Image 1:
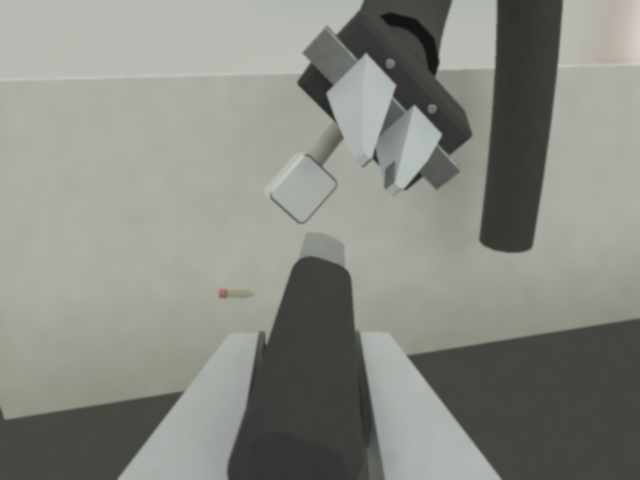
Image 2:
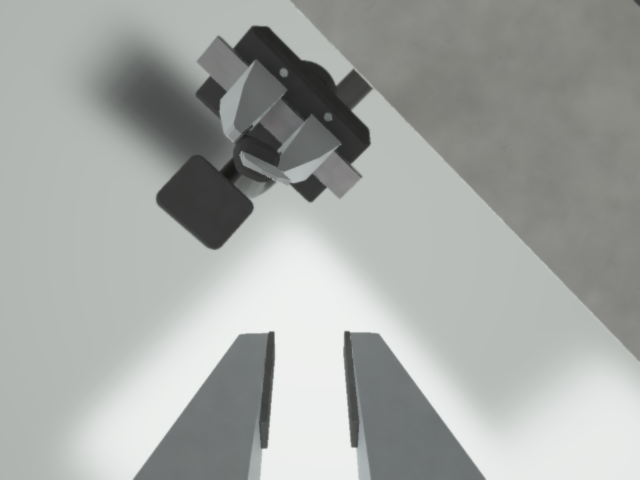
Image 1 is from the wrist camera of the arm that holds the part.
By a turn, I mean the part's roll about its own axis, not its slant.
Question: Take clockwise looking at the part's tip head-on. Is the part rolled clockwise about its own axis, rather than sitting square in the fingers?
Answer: No

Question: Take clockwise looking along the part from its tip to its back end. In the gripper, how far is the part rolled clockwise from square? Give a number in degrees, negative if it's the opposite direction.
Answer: -18

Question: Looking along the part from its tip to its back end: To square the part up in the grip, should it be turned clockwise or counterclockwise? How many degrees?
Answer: Clockwise, 18°
